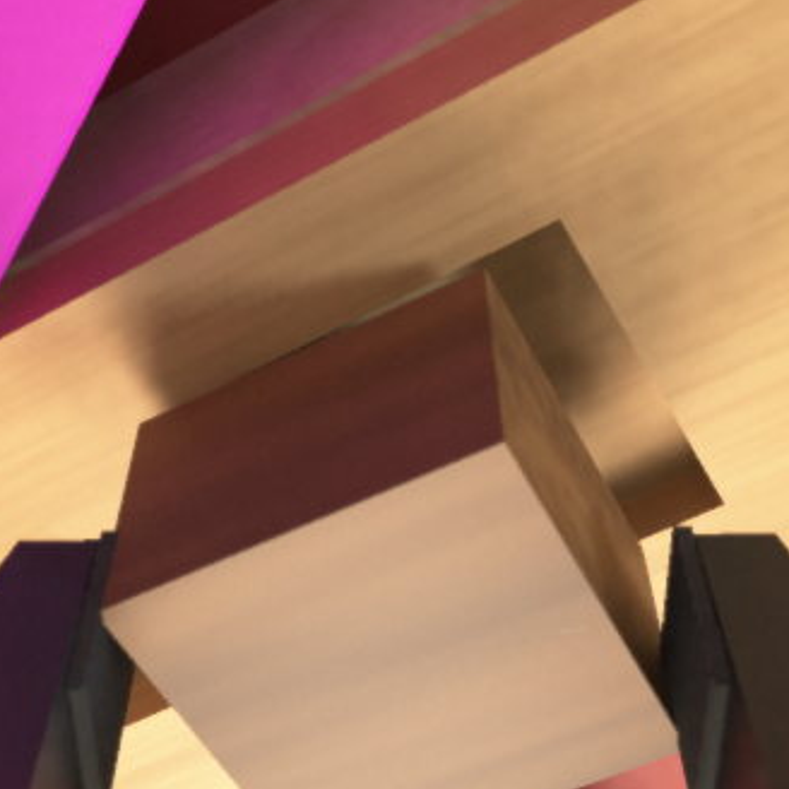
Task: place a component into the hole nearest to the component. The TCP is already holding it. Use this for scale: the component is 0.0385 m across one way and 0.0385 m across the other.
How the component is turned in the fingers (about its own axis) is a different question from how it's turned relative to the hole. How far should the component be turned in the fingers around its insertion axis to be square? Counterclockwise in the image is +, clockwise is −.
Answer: -27°

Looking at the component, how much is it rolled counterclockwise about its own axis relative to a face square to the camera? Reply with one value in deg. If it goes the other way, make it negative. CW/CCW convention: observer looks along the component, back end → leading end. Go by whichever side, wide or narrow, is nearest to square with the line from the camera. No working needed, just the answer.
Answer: 27

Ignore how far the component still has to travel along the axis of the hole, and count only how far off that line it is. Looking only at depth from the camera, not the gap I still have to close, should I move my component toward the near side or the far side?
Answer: Toward the near side.

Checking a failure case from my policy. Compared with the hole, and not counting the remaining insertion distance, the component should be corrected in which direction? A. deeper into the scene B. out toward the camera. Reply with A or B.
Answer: B

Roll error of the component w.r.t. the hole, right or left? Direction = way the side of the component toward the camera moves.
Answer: Right

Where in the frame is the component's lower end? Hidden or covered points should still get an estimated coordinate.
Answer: (397, 487)

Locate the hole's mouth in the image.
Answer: (474, 448)

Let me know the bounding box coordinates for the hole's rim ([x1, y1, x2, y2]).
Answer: [212, 218, 725, 642]

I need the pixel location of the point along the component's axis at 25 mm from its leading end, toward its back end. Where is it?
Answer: (399, 657)

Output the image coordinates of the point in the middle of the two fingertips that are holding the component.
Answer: (396, 592)

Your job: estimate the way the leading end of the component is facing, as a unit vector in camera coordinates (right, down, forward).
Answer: [0.01, -0.53, 0.85]

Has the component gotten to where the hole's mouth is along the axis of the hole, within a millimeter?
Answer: No

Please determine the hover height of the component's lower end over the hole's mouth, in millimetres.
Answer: 2.9 mm

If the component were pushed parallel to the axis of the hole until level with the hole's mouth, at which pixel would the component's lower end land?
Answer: (397, 470)

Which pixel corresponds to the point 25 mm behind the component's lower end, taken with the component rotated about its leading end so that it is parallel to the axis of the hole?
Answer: (399, 657)
